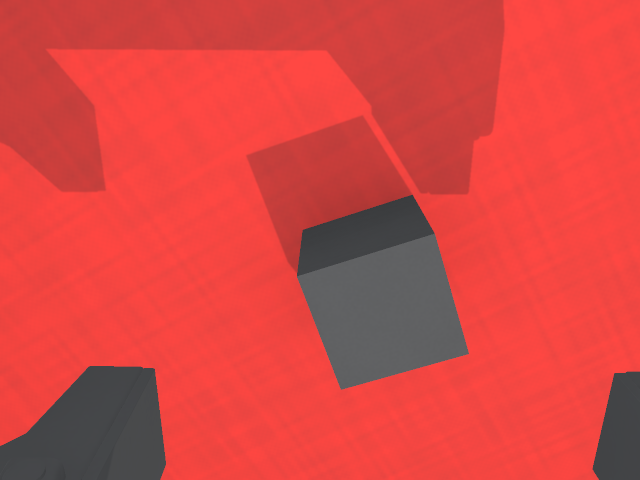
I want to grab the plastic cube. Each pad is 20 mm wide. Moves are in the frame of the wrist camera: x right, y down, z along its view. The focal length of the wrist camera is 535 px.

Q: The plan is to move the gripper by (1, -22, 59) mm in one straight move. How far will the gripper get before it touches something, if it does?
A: About 55 mm

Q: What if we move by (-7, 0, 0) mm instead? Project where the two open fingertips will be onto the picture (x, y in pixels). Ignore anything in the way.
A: (119, 416) and (559, 421)

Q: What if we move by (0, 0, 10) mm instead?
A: (177, 399) and (573, 403)

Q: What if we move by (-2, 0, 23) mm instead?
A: (183, 381) and (535, 385)
